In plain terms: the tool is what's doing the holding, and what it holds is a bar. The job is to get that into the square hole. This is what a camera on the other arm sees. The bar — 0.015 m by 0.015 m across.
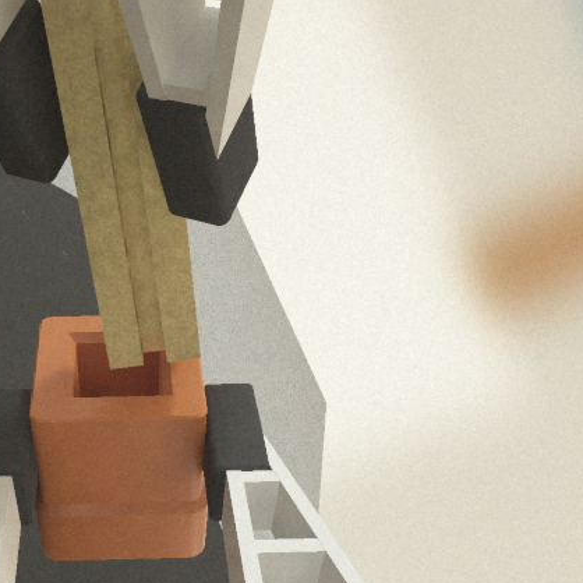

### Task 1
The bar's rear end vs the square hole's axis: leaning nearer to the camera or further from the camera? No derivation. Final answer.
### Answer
further

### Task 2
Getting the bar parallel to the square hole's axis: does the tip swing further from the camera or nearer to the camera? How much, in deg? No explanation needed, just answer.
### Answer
9° further

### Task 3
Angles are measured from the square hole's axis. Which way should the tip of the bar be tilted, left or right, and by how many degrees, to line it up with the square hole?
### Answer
Left, 7 degrees

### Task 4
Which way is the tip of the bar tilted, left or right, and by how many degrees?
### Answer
Right, 7 degrees

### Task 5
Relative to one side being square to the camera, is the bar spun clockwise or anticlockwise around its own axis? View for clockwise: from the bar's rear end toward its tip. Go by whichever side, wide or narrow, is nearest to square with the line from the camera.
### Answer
clockwise

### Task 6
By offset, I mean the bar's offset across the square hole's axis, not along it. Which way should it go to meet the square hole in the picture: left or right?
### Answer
Left

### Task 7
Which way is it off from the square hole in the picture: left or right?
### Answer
Right

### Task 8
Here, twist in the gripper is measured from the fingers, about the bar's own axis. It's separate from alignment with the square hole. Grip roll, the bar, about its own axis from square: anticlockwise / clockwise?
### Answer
anticlockwise

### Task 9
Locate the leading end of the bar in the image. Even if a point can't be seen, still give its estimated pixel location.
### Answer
(154, 341)

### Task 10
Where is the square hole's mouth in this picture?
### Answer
(117, 362)

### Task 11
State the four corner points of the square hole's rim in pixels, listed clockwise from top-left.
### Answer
(75, 337), (159, 334), (163, 389), (72, 392)

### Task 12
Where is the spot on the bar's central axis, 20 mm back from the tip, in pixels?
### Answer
(138, 229)

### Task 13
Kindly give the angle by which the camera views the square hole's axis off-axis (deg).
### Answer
52

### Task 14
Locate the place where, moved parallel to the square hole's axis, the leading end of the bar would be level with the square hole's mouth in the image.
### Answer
(154, 361)
